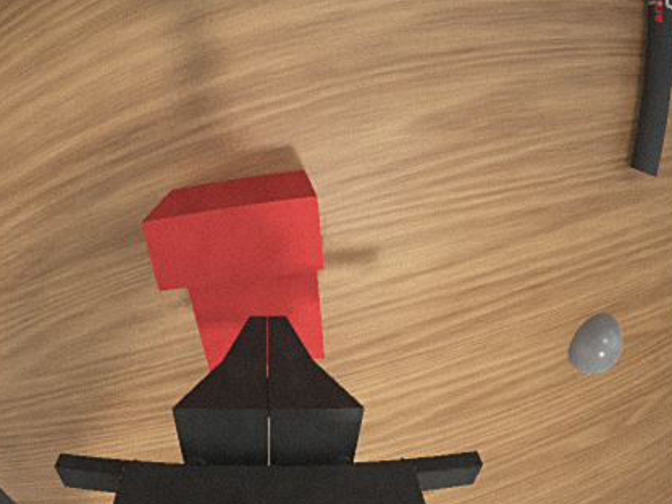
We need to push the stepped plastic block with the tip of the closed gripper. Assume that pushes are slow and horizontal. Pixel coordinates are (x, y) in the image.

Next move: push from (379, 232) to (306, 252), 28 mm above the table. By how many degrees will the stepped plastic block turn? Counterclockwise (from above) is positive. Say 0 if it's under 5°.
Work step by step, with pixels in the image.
In the image, it goes mostly left.
The center of mass is at (245, 257). Projected to the push's height, it's at (244, 269).
The push's line passes through the center of mass.
Pushing left, through the center of mass, slides it with almost no turn.
Answer: 0
